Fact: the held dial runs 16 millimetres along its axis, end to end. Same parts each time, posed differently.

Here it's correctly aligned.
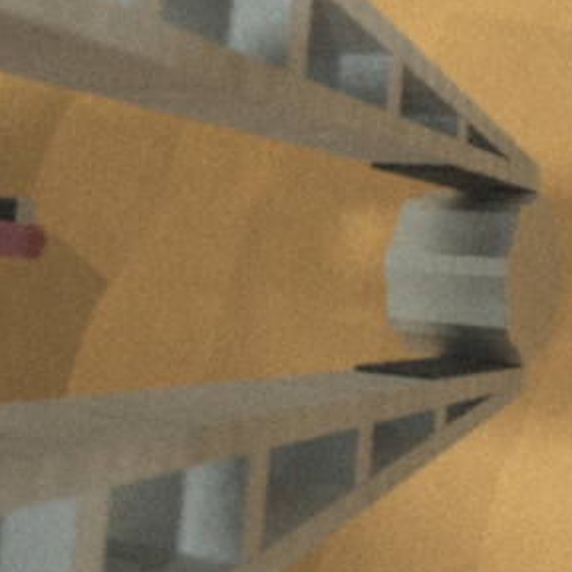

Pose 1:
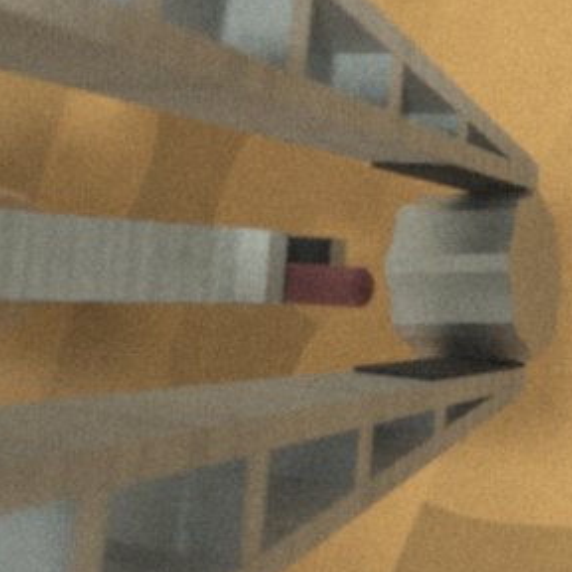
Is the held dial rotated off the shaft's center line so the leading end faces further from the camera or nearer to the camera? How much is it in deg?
Nearer, 1 deg
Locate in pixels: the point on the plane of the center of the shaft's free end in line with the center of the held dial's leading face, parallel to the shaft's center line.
(364,273)
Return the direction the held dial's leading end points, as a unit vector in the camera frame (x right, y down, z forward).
[-0.94, 0.06, 0.35]

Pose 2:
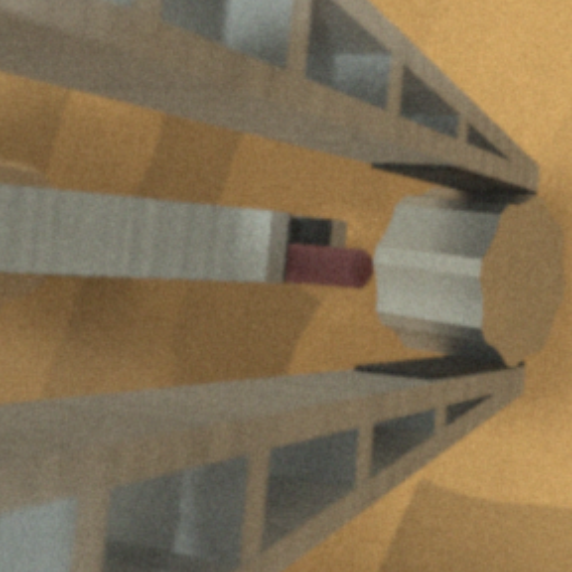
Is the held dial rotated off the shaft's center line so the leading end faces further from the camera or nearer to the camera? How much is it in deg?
Further, 10 deg
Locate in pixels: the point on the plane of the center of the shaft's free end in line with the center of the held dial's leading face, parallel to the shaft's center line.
(363,262)
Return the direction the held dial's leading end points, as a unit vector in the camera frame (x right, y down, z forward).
[-0.84, -0.06, 0.54]

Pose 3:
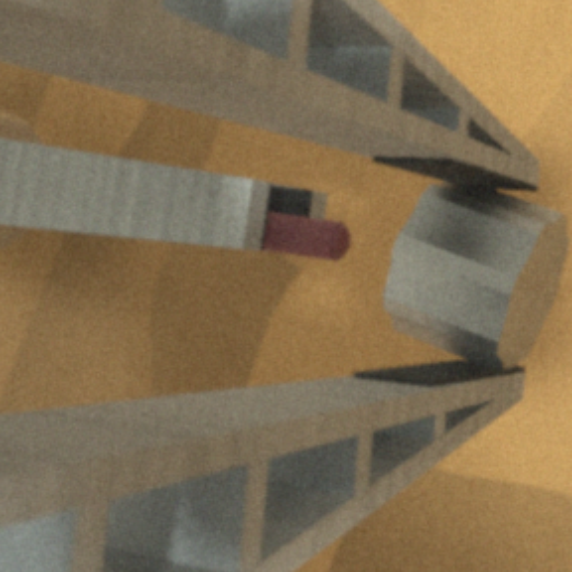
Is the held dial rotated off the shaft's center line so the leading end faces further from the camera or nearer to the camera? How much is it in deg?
Nearer, 3 deg
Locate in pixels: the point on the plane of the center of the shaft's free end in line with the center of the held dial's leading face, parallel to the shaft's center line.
(329,239)
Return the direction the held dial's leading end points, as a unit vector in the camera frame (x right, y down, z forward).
[-0.89, -0.31, 0.33]

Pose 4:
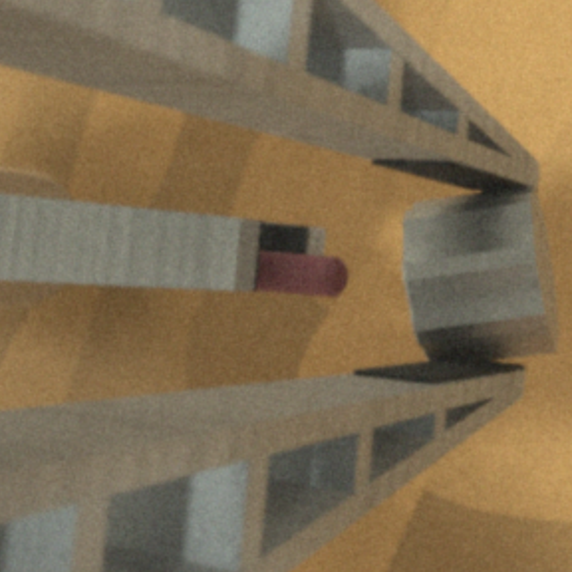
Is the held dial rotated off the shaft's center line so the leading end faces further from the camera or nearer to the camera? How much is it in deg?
Nearer, 16 deg
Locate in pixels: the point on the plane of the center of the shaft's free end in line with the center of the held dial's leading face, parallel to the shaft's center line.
(340,277)
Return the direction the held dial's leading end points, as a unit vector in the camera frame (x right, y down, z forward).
[-0.98, 0.15, 0.13]

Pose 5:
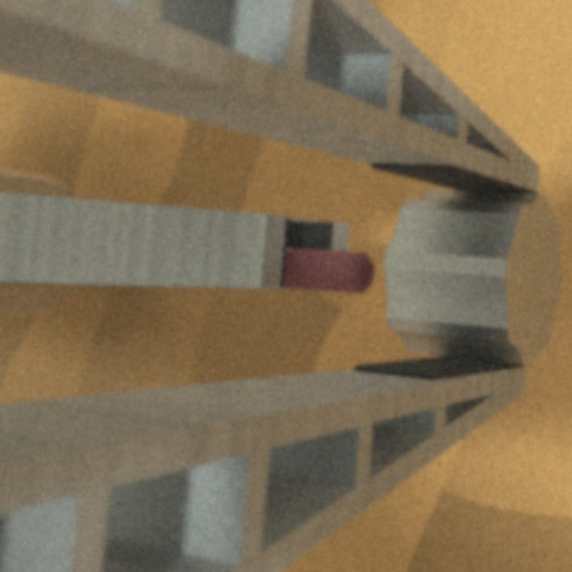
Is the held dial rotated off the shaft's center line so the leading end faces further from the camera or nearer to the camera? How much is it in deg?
Nearer, 3 deg
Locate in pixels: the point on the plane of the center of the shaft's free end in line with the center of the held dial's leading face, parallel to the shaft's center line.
(372,267)
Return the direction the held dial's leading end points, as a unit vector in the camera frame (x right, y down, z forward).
[-0.93, -0.03, 0.38]

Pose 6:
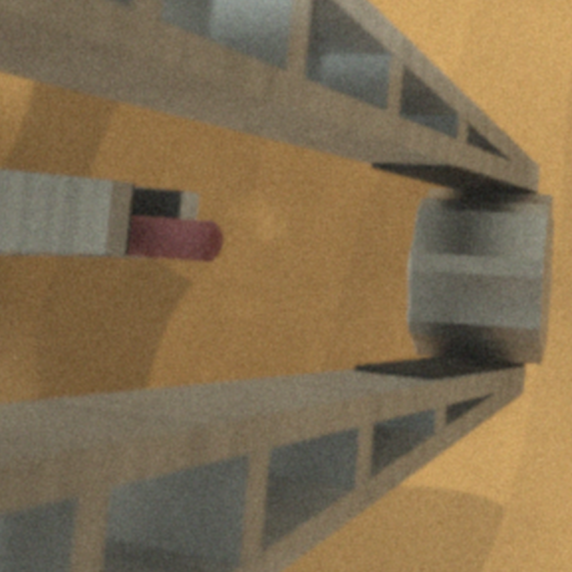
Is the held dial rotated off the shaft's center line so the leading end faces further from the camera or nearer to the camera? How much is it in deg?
Nearer, 11 deg
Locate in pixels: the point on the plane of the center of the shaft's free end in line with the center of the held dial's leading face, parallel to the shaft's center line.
(229,256)
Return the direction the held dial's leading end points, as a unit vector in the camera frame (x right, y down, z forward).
[-0.99, -0.05, 0.12]

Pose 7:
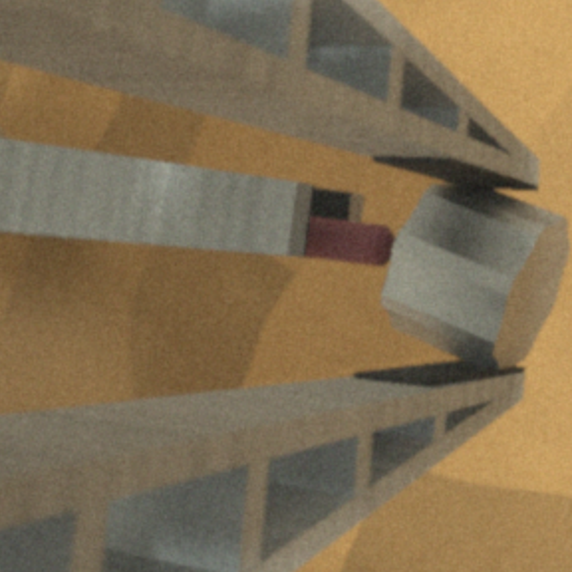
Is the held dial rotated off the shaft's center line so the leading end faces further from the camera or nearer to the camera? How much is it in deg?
Further, 3 deg
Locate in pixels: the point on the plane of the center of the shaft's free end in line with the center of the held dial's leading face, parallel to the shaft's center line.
(389,247)
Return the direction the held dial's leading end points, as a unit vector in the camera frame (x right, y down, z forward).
[-0.88, -0.33, 0.35]
